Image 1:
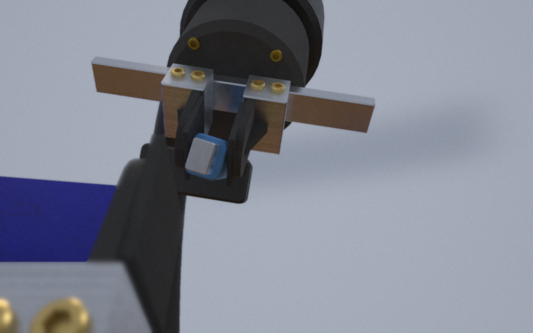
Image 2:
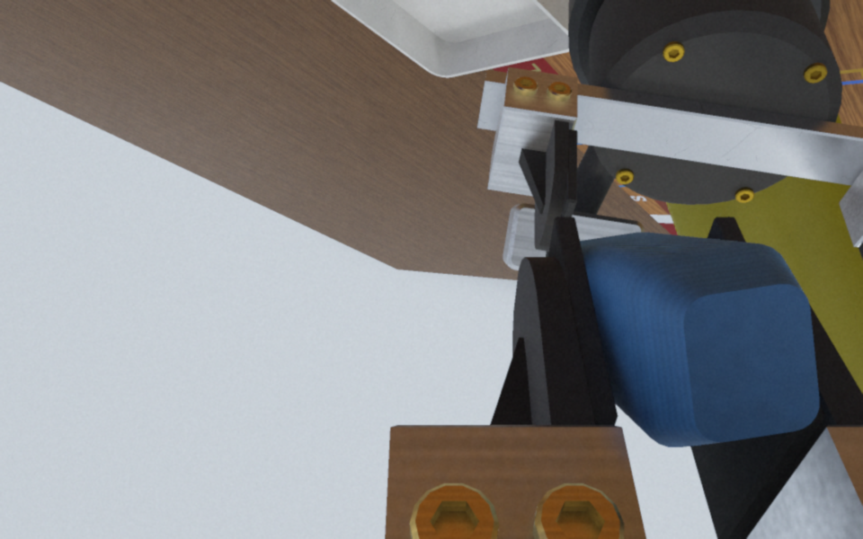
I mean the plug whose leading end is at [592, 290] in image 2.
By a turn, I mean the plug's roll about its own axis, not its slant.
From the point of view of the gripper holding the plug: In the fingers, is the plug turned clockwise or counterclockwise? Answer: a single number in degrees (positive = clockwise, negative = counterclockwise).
-8
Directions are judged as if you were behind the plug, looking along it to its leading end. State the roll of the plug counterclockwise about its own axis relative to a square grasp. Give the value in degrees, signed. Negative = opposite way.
8
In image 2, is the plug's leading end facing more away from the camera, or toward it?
Away
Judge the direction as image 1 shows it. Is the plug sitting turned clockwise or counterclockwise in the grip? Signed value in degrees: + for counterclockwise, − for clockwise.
-8
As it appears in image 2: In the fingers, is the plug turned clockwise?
No
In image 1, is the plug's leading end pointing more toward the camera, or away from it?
Toward
